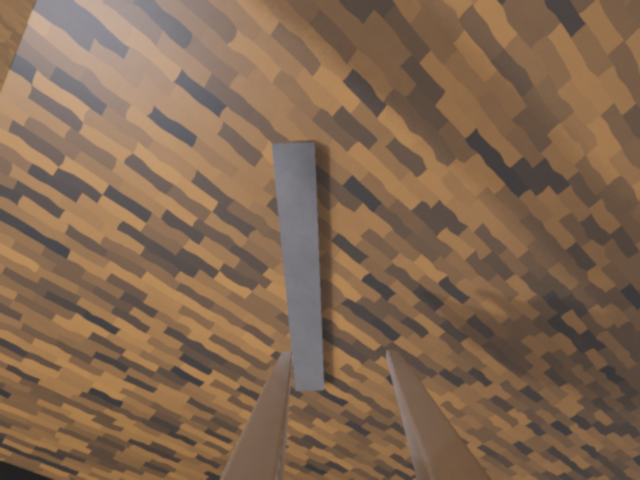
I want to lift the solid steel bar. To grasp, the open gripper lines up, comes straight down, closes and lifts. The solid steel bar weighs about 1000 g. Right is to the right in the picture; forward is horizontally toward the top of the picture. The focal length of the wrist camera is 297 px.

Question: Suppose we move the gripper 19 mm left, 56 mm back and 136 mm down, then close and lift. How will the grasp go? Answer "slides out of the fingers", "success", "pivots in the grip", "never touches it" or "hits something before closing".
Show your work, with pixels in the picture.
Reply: Open fingertips: (284, 288) and (328, 288)
Their height above the table: 9 mm
Way in: clear.
The fingers overlap it by 7 mm from their tips.
Width at the pads: 31 mm
Once gripped, the pads press on it head-on.
Weight: about 1000 g
Center of mass: (303, 286), 2 mm horizontally from the middle of where it's gripped
The pads can hold that.
Answer: success

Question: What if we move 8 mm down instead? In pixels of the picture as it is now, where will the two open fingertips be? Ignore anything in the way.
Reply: (293, 341) and (382, 340)

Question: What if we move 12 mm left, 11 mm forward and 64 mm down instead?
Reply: (279, 264) and (346, 263)

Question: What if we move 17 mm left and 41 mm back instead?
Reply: (262, 416) and (345, 415)

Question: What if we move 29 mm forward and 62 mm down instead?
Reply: (297, 239) and (368, 238)

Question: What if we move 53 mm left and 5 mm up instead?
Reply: (167, 365) and (265, 363)

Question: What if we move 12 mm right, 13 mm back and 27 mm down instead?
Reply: (319, 334) and (395, 333)
